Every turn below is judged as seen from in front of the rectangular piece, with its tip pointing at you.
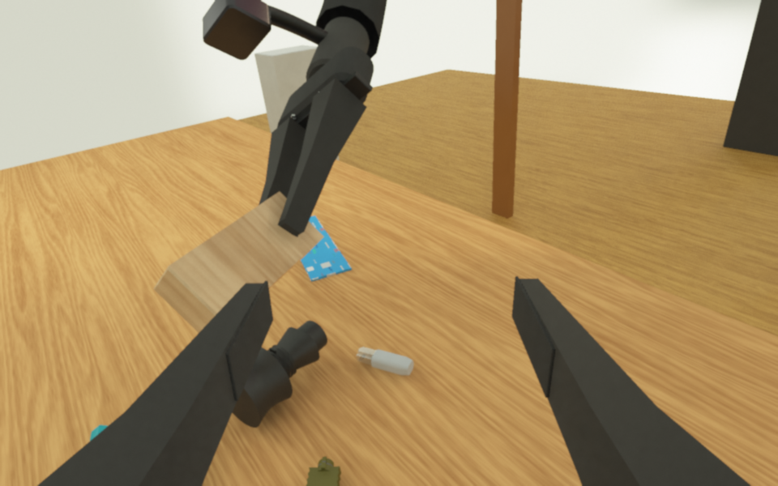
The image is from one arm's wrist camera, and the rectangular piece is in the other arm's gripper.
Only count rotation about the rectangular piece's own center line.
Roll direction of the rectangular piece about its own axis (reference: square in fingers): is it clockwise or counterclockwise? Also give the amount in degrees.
11° counterclockwise
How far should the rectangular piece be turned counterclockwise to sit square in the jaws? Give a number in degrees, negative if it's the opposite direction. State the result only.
-11
